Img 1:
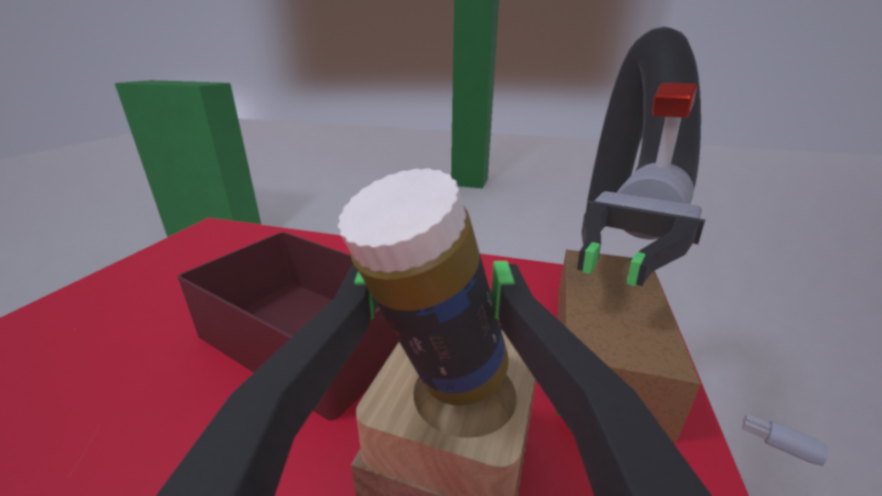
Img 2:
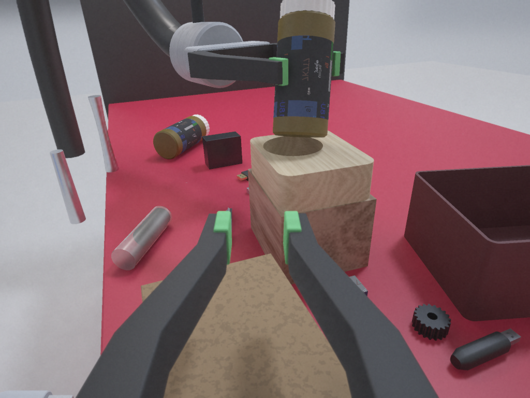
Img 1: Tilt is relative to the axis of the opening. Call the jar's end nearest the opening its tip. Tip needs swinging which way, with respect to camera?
Toward the camera.
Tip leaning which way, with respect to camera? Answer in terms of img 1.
Away from the camera.
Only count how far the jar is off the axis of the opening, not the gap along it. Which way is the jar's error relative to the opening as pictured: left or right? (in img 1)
Left
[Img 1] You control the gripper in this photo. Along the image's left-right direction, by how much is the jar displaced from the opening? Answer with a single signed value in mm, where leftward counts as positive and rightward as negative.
+0.8 mm
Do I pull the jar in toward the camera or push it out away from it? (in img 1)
Pull it in toward the camera, 9.0 mm.
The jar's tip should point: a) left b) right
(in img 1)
a
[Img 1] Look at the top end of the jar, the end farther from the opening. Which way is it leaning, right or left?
Left
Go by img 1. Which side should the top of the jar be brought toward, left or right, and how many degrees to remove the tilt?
Right, 14°
